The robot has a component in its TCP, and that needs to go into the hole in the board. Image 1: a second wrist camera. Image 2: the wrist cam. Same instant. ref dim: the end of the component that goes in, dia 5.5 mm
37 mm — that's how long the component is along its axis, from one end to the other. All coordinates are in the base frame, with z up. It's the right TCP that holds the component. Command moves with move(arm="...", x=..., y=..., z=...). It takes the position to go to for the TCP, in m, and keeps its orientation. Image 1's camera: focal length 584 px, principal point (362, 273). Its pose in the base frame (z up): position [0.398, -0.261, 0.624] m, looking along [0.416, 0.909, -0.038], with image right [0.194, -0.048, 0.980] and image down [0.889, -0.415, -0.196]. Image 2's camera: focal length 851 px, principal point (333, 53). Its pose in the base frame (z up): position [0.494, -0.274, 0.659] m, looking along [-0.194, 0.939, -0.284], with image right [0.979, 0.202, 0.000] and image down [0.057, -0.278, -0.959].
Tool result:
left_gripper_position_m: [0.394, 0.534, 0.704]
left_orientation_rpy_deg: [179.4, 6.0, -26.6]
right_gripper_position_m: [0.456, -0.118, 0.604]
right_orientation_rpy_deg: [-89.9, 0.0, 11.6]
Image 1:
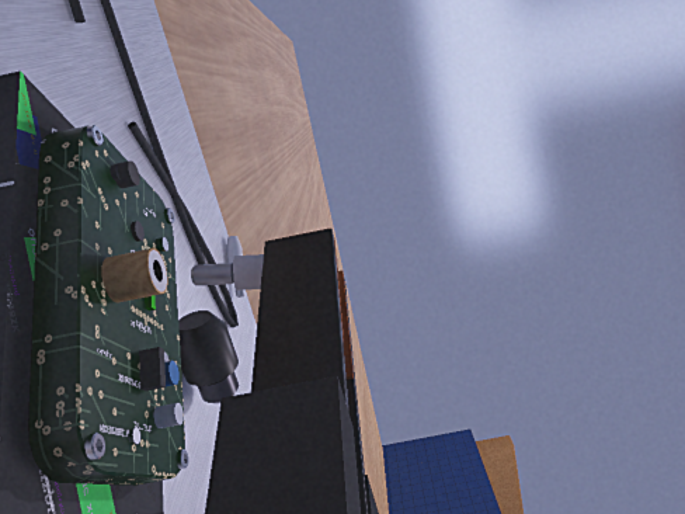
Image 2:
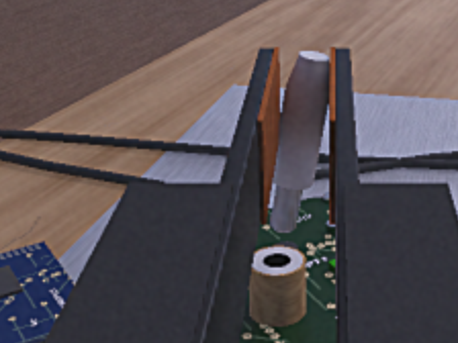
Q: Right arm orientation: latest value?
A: [-89.9, 0.0, 11.6]
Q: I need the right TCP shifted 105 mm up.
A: move(arm="right", x=0.456, y=-0.118, z=0.709)
